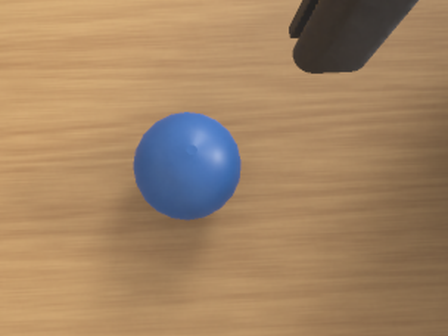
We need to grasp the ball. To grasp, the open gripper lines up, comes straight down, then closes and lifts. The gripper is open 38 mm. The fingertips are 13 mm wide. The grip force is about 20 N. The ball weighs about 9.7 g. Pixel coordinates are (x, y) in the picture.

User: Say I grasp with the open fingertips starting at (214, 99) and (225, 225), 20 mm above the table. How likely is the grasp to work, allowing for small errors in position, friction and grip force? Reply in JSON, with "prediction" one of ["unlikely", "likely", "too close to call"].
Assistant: {"prediction": "too close to call"}
